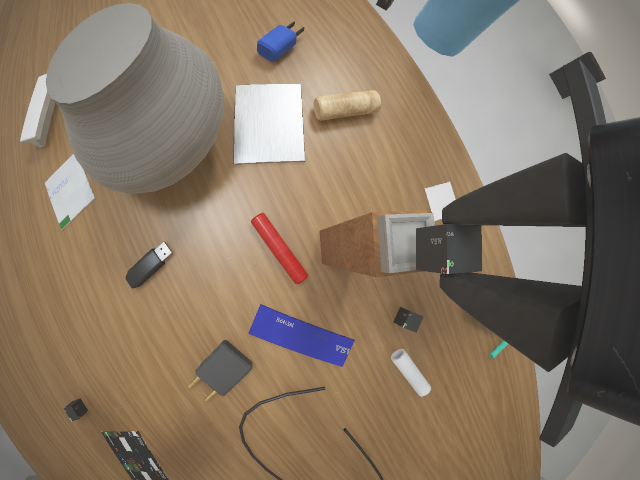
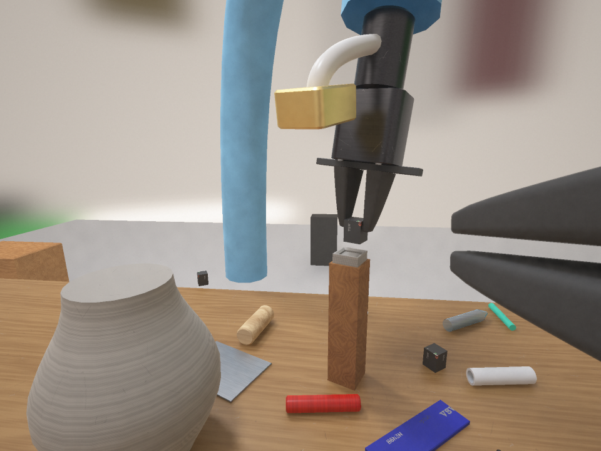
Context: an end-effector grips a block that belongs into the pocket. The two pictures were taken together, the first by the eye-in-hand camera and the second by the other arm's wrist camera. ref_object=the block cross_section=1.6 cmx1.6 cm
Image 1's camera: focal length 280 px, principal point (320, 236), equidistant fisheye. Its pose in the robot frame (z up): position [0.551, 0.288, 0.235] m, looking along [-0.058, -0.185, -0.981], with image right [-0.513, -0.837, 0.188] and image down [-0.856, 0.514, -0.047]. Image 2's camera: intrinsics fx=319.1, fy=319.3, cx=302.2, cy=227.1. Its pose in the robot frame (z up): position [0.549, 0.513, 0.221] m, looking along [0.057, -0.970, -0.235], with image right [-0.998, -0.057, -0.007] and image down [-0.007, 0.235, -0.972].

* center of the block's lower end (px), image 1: (433, 249)
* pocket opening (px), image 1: (412, 241)
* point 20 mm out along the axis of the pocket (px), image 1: (439, 240)
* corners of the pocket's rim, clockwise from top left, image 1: (393, 222), (428, 220), (431, 260), (396, 264)
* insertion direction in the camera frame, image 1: [-0.19, 0.05, 0.98]
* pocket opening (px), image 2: (350, 252)
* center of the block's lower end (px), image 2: (355, 240)
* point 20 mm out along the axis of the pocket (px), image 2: (350, 230)
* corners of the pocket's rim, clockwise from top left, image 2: (337, 253), (345, 248), (362, 250), (355, 256)
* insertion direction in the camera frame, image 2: [0.01, 0.97, 0.23]
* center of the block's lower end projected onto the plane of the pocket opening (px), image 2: (355, 251)
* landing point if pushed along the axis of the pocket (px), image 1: (420, 249)
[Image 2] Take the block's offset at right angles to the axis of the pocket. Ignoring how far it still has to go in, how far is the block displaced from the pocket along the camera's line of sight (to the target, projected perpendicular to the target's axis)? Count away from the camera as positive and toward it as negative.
+2.0 mm
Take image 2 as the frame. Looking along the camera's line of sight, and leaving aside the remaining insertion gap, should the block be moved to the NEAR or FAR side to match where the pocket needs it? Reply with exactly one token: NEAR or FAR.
NEAR
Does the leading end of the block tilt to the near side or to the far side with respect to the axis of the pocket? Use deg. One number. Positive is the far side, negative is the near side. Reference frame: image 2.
0
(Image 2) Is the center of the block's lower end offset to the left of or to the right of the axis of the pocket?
right
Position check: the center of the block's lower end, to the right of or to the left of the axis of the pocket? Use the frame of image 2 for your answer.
right
